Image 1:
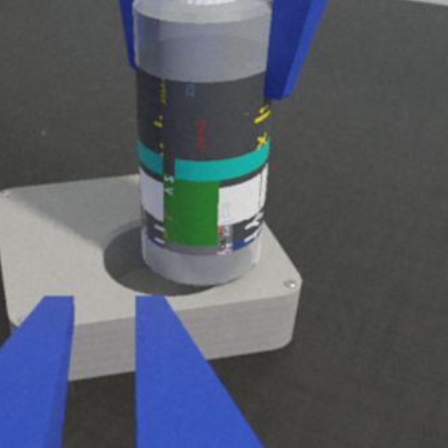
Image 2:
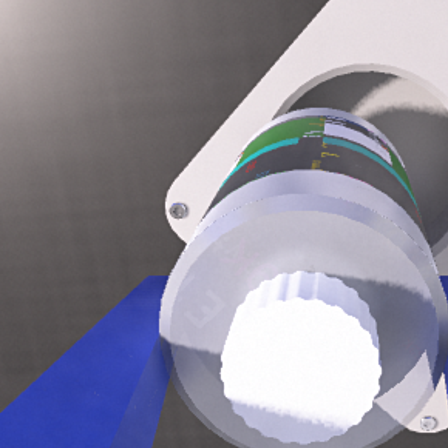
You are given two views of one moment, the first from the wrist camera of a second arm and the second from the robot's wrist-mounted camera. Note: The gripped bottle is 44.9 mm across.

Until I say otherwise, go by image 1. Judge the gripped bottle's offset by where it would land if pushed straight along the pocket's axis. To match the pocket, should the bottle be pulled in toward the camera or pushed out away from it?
Pushed out
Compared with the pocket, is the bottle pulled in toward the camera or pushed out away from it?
Pulled in
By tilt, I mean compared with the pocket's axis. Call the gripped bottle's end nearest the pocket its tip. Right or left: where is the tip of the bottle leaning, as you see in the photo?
right
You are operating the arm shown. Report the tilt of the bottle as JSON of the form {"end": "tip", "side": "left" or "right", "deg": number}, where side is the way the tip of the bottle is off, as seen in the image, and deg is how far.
{"end": "tip", "side": "right", "deg": 2.4}
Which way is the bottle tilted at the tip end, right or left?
Right
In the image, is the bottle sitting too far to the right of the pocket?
Yes
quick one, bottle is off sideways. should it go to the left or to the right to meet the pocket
to the left
